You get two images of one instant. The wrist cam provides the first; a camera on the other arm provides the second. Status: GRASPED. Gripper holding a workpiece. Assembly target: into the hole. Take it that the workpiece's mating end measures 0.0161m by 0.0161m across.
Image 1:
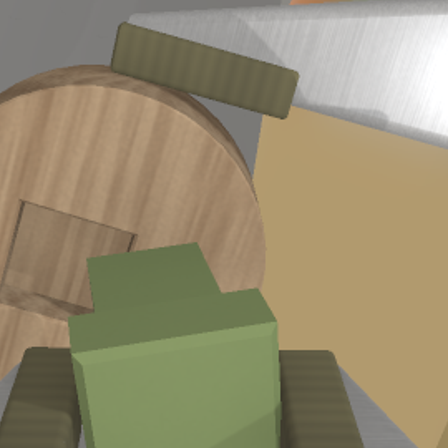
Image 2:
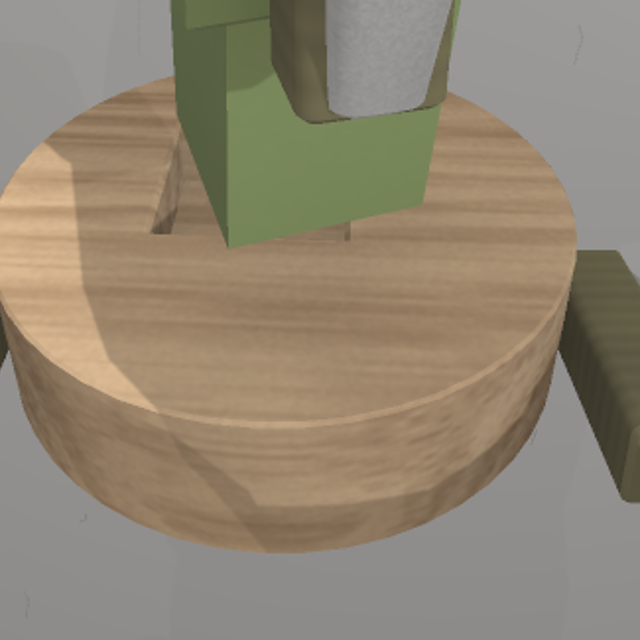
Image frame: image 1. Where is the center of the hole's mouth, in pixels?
[63, 270]
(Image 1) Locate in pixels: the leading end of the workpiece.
[147, 299]
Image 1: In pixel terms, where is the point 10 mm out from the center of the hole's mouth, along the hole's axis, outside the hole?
[54, 298]
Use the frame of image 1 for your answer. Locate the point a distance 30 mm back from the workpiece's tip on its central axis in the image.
[181, 413]
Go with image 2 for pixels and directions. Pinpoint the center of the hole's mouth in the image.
[255, 176]
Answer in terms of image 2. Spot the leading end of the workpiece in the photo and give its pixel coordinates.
[294, 157]
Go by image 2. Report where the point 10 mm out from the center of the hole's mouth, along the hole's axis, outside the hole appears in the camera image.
[252, 91]
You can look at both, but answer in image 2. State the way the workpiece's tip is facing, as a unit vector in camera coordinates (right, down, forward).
[-0.03, 0.72, 0.70]
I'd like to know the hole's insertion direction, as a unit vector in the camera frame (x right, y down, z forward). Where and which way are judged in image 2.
[0.01, 0.82, 0.57]
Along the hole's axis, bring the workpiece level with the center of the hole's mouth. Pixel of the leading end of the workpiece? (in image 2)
[295, 263]
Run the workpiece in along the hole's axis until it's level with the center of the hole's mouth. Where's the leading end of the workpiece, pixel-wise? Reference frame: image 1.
[150, 267]
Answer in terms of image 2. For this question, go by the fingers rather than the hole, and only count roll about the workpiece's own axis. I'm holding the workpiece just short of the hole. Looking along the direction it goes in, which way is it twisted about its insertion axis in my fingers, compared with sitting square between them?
Counterclockwise
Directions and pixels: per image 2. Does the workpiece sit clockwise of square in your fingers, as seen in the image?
No
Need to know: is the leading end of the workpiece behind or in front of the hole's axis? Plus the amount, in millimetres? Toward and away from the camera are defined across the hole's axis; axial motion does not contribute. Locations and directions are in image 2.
In front, 13.5 mm
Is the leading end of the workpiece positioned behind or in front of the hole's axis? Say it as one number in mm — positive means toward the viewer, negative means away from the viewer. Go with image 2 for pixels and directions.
13.5
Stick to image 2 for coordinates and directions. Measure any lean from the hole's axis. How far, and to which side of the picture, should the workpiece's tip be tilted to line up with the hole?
2° to the right
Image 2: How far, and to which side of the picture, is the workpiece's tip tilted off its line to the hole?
2° to the left
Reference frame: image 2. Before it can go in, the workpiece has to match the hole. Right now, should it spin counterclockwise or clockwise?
clockwise
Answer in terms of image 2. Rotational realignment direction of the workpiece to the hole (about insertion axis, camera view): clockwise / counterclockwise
clockwise
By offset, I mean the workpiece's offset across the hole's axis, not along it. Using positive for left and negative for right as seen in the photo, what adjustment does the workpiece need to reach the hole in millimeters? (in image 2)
+3.6 mm
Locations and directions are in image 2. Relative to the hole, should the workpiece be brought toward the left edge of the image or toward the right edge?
It should be brought toward the left edge.
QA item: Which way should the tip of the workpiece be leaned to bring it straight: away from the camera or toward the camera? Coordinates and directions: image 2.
The tip should be leaned 9° toward the camera.
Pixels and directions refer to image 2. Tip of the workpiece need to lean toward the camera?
Yes
